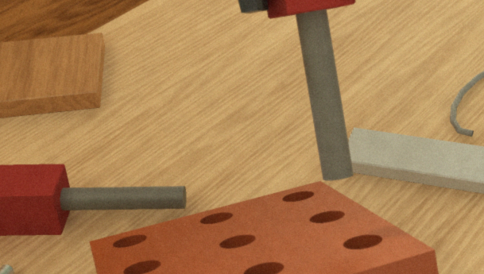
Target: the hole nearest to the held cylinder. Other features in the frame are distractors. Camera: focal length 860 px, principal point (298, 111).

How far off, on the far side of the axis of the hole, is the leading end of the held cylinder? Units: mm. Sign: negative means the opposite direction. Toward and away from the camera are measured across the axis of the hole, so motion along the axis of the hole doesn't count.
8.5
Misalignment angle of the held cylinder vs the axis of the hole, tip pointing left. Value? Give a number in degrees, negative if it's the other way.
0
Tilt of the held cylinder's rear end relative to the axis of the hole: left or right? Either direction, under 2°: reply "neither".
neither
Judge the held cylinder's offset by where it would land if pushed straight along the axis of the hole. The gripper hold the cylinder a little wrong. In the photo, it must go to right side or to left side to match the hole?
Right side
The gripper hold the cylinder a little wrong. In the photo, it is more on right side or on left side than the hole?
Left side
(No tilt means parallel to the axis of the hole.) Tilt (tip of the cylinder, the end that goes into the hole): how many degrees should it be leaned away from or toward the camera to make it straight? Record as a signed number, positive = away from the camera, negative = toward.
5°
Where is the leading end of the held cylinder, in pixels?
(338, 176)
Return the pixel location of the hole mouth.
(362, 241)
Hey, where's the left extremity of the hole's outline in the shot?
(343, 245)
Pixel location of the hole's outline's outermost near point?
(364, 248)
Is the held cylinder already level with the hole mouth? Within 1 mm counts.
no
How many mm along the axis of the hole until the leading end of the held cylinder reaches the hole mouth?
18.6 mm
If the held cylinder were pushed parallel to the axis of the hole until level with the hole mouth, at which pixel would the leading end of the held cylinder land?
(348, 234)
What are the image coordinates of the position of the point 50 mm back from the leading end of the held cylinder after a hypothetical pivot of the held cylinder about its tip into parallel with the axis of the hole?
(309, 14)
